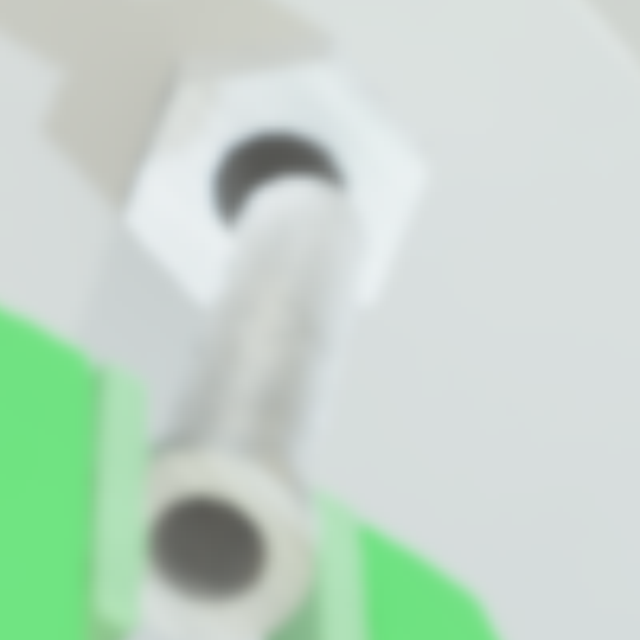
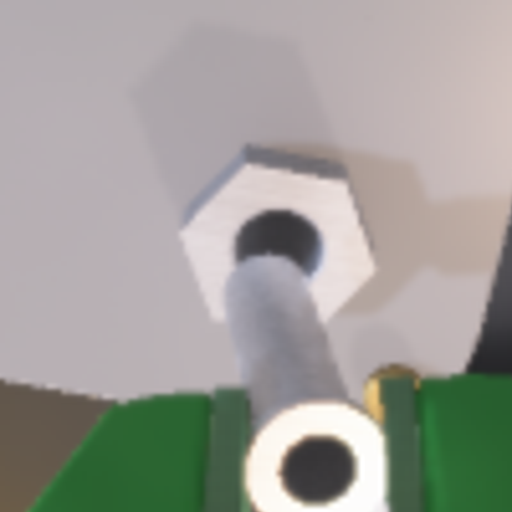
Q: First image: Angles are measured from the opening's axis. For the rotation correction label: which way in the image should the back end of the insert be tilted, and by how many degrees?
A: Right, 9°
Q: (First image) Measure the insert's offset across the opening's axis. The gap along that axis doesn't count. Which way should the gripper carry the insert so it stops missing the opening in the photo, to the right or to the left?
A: It should carry it to the left.
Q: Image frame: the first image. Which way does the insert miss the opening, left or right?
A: right
